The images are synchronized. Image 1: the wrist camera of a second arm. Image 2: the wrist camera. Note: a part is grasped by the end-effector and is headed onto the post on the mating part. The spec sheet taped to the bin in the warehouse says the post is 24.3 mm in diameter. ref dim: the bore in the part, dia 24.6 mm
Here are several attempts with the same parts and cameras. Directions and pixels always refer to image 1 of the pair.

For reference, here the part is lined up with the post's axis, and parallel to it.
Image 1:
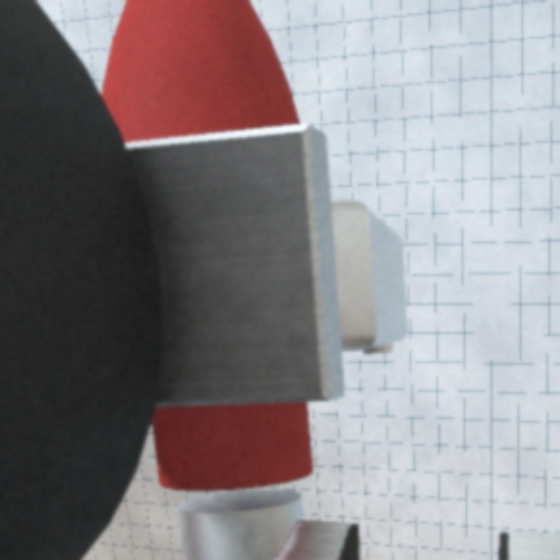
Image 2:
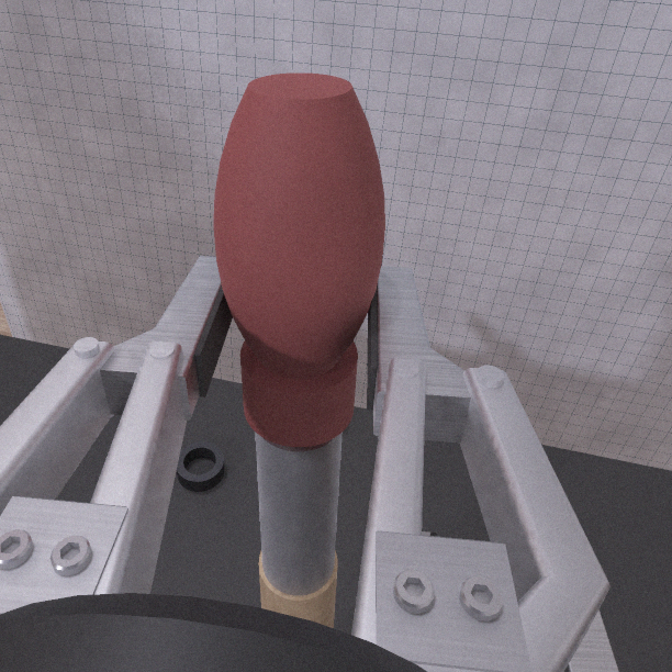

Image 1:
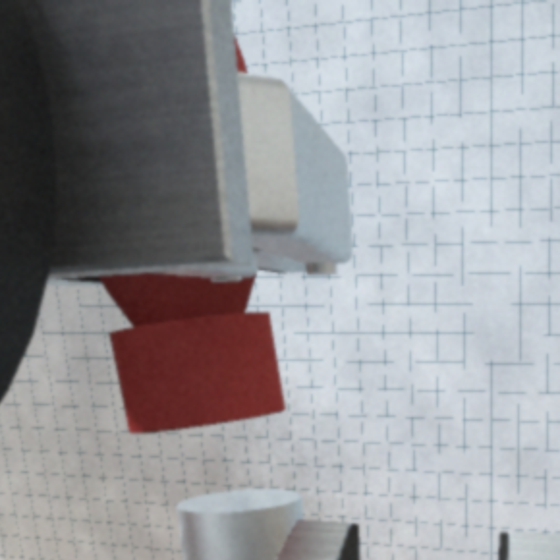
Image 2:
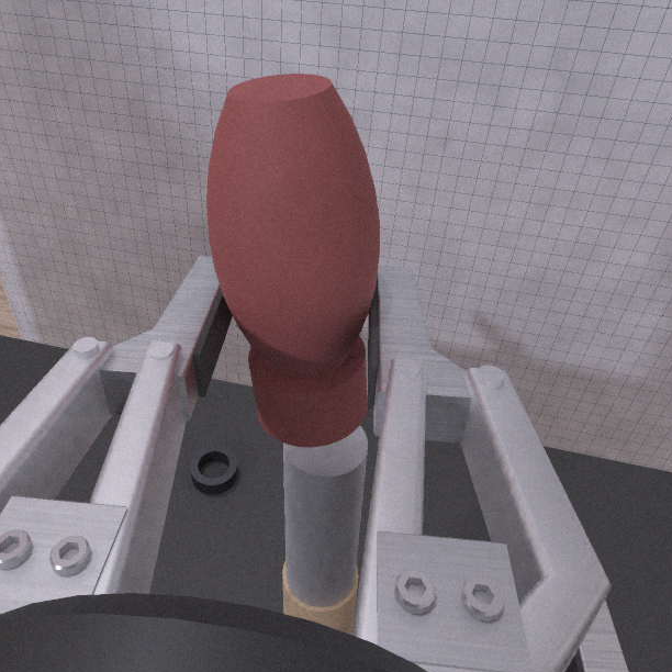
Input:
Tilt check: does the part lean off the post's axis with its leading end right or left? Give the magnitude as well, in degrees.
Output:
4 degrees right

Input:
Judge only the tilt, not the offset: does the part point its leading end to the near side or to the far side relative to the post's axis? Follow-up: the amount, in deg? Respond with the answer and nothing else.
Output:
2 degrees to the near side
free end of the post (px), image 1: (239, 500)

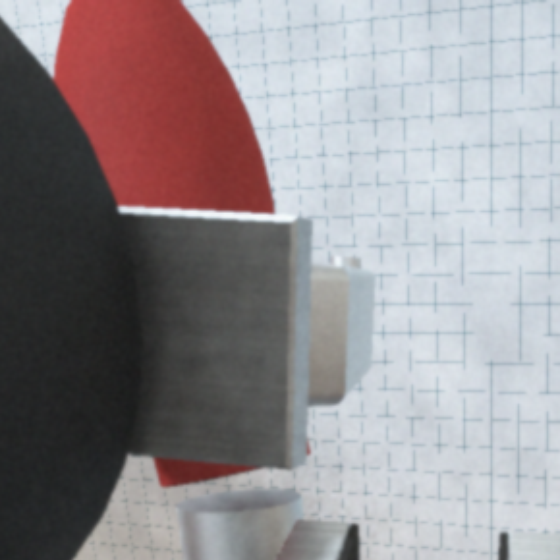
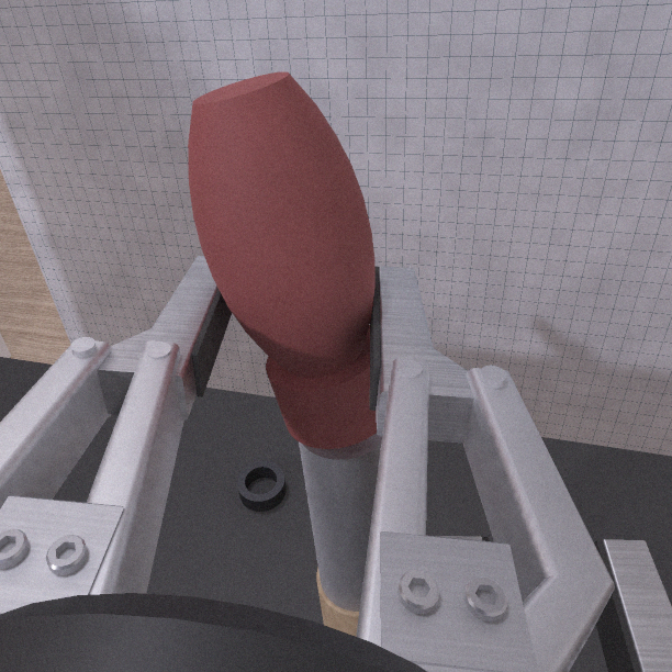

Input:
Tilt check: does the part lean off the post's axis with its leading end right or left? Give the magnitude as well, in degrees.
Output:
8 degrees right

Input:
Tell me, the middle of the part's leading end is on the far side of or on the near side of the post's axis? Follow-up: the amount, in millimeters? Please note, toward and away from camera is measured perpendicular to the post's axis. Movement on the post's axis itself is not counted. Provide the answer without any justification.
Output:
0.1 mm to the far side

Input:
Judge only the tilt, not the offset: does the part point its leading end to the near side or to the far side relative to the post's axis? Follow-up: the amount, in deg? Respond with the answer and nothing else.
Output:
5 degrees to the near side
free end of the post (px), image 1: (239, 500)

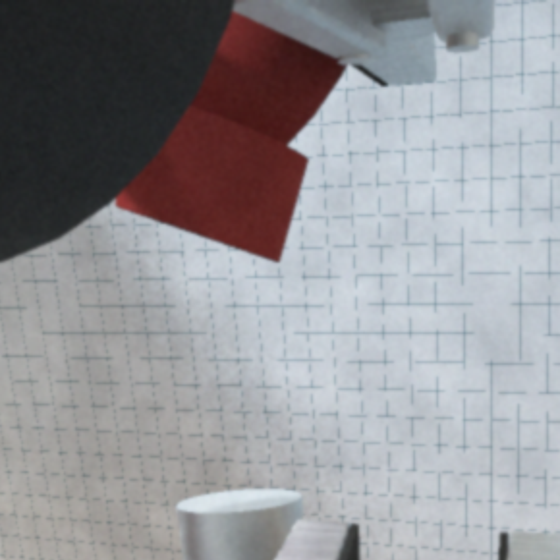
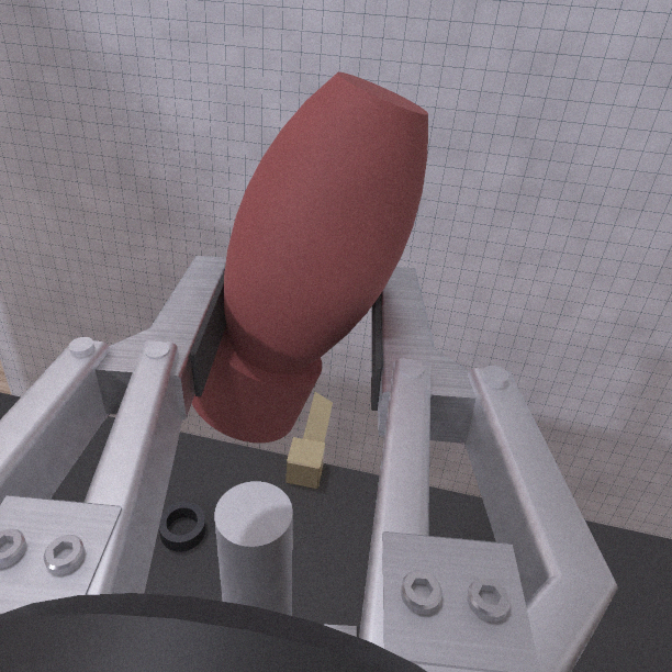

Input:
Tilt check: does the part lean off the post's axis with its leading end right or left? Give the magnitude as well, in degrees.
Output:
21 degrees left

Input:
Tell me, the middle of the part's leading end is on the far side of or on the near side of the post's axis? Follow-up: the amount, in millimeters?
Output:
4.1 mm to the near side

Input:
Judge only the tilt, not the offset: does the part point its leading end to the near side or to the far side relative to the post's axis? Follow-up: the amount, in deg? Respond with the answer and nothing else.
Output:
5 degrees to the far side
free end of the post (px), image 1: (239, 500)
